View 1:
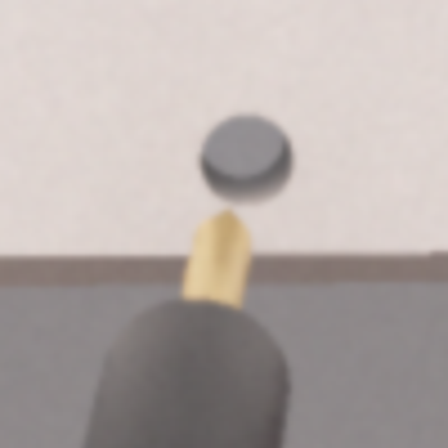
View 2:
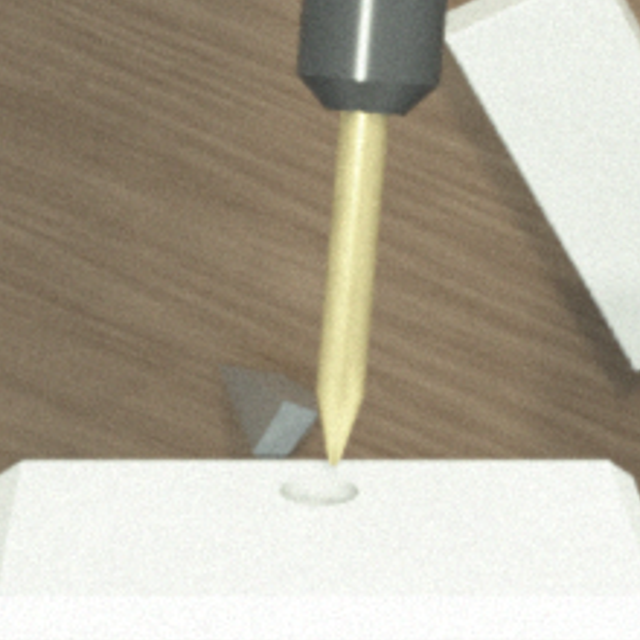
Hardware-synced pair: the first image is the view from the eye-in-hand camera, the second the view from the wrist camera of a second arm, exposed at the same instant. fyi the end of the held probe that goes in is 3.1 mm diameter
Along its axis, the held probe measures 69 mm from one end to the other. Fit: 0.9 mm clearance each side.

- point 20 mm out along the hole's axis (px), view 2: (323, 180)
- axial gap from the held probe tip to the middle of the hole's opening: 0.0006 m
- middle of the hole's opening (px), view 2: (319, 491)
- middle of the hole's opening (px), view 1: (246, 160)
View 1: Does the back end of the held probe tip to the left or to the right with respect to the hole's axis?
left
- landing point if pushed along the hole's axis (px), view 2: (333, 474)
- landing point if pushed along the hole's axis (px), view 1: (228, 210)
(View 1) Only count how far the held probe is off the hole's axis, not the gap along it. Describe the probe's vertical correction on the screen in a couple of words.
Move it up
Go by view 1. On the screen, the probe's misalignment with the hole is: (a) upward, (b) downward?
(b) downward
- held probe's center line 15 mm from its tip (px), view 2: (354, 228)
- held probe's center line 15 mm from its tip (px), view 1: (209, 315)
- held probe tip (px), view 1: (228, 212)
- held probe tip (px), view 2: (333, 465)
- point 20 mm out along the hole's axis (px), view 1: (254, 202)
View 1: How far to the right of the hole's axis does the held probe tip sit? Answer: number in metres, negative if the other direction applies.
-0.0009
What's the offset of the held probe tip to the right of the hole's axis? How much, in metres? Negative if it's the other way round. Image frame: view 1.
-0.0009
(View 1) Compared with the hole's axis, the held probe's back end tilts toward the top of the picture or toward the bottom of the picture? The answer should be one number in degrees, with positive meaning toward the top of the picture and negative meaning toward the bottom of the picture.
-14
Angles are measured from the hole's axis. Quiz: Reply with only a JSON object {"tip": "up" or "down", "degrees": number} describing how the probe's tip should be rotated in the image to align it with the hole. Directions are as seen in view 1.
{"tip": "down", "degrees": 14}
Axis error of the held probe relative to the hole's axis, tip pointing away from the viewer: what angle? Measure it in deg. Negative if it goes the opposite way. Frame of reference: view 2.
-14
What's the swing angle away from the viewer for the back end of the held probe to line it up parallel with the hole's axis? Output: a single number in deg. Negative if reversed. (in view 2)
-14
